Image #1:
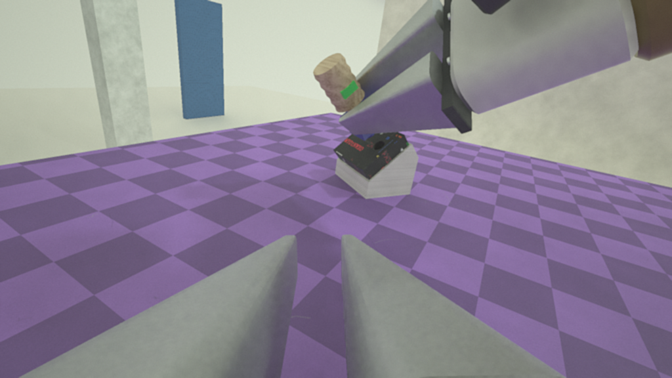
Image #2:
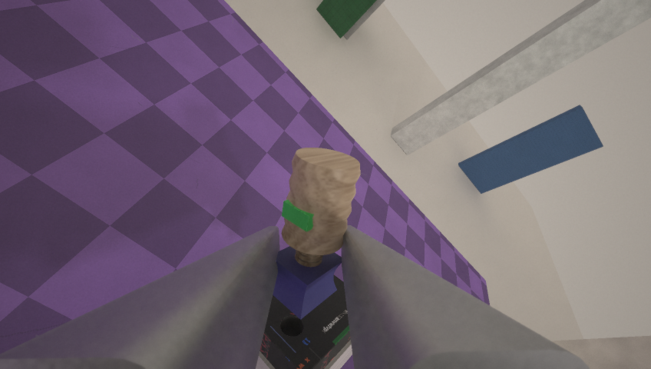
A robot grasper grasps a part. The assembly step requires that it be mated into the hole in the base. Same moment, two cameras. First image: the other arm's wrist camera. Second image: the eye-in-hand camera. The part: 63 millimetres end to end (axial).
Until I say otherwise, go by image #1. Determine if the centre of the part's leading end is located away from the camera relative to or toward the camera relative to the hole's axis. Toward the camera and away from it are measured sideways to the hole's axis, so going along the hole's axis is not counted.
Away
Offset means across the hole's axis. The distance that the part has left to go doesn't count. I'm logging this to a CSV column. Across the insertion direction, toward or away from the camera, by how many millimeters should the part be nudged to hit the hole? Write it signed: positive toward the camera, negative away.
2.1
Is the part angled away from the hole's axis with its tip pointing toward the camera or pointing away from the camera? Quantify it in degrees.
Away, 2 degrees
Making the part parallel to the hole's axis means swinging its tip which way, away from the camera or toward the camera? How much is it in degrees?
Toward, 2 degrees
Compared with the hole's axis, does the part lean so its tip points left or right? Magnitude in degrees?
Right, 1 degree
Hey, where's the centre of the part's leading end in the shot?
(370, 134)
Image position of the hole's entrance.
(378, 145)
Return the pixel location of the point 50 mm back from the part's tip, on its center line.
(337, 80)
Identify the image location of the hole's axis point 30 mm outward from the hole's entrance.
(361, 115)
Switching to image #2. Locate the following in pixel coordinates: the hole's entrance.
(291, 325)
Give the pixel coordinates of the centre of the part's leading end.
(300, 301)
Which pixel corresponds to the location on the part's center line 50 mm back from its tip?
(321, 192)
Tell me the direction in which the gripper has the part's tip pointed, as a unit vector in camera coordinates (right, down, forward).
[-0.18, 0.91, 0.37]
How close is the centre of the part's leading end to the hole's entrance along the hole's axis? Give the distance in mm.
11.5 mm
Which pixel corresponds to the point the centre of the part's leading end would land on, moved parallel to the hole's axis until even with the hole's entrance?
(294, 321)
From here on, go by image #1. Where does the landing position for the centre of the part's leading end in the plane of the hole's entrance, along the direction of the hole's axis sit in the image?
(376, 145)
